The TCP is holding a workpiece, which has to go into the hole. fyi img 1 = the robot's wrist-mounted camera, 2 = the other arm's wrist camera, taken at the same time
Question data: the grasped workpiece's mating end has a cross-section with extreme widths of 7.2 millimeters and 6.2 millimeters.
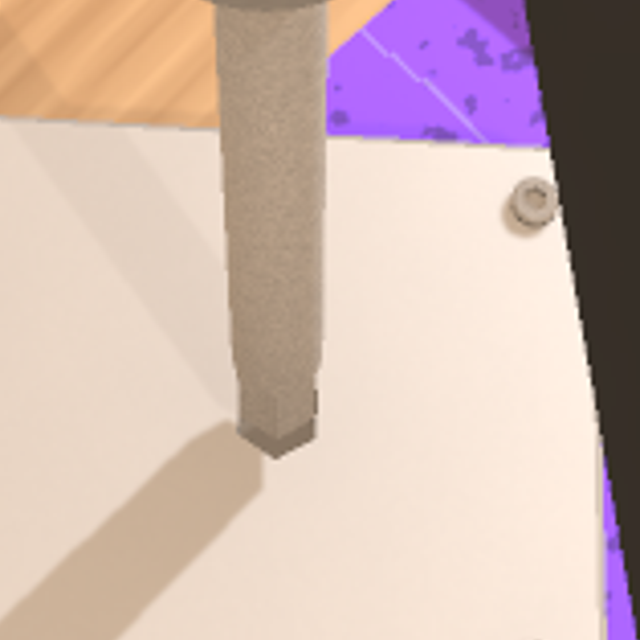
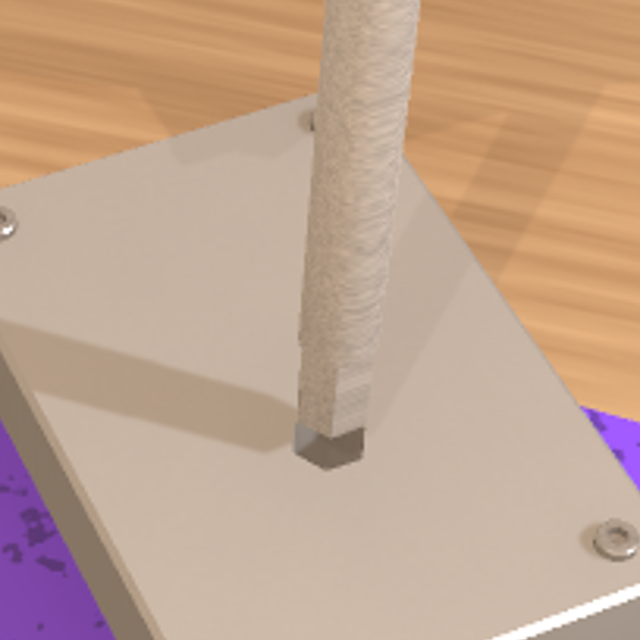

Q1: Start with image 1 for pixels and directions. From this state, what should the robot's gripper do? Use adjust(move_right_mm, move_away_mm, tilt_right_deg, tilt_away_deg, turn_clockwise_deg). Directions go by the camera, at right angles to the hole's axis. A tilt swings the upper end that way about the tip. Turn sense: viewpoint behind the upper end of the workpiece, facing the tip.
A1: adjust(0.0, 0.0, 1, -1, 3)
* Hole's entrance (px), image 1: (277, 412)
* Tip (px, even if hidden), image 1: (278, 395)
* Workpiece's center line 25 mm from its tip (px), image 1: (275, 276)
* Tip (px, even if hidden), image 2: (331, 411)
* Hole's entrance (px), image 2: (329, 440)
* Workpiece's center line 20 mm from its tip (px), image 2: (347, 258)
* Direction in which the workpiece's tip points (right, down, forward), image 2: [-0.02, 0.59, 0.81]
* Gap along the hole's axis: 4.1 mm
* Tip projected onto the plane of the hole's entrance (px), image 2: (328, 440)
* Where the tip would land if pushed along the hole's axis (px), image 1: (277, 412)
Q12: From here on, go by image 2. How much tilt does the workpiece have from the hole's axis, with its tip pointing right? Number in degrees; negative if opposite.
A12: 0
